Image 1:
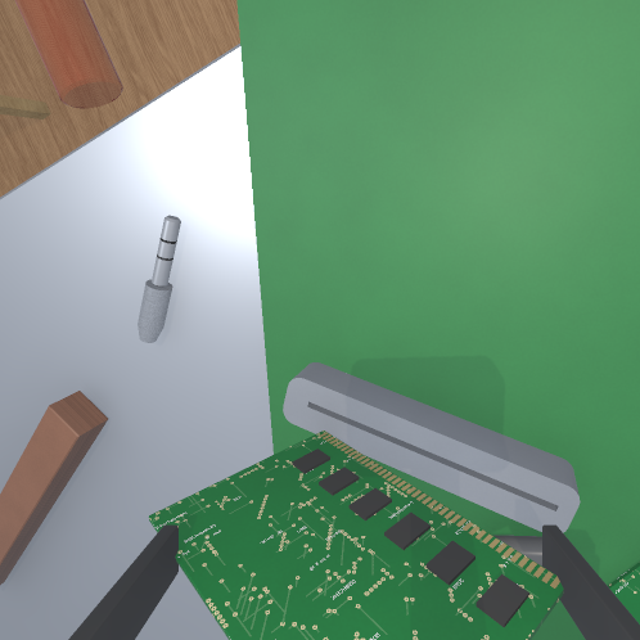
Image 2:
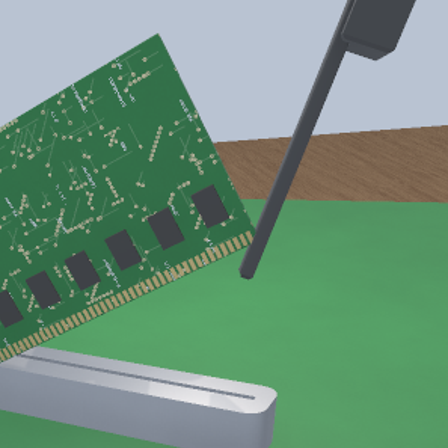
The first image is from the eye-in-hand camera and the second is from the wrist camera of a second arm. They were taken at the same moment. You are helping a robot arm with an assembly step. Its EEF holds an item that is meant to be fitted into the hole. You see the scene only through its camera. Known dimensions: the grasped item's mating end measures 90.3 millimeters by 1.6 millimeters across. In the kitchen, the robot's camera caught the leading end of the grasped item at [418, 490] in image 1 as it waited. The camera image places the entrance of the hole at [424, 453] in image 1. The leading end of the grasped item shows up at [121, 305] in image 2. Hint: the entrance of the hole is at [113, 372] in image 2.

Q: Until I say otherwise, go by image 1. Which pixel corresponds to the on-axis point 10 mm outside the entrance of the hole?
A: [419, 469]
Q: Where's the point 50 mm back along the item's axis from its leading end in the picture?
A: [277, 592]
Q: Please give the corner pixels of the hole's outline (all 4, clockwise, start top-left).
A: [312, 403], [553, 504], [551, 509], [311, 408]
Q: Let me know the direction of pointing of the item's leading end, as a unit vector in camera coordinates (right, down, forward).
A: [0.73, -0.18, 0.66]
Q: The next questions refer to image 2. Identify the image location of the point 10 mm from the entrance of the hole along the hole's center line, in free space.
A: [113, 343]
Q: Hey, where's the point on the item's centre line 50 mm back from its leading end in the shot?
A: [39, 159]
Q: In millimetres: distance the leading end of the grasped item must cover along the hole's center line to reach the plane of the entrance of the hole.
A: 22 mm
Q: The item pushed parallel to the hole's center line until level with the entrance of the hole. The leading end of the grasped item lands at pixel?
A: [120, 371]
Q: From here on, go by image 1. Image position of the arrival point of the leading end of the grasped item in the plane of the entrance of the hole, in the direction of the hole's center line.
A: [430, 450]
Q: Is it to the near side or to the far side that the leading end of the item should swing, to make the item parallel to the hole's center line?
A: far side
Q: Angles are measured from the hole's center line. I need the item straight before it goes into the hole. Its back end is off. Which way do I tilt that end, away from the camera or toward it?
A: Toward the camera.
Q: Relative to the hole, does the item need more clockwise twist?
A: Yes.
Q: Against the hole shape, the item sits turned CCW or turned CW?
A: CCW
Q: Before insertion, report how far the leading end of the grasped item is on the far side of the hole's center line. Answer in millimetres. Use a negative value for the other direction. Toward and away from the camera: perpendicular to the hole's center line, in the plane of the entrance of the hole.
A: -2
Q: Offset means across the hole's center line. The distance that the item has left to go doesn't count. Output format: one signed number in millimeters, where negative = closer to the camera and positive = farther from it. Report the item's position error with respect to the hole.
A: -2
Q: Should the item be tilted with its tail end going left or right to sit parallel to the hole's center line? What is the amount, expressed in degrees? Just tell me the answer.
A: right, 28°
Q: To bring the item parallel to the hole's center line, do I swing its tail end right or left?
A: right
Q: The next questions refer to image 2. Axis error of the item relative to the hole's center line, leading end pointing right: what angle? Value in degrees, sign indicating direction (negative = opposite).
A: 29
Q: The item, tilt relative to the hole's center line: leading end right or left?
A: right
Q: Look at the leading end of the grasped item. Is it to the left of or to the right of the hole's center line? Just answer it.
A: right
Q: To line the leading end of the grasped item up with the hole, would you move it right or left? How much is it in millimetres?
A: left, 2 mm
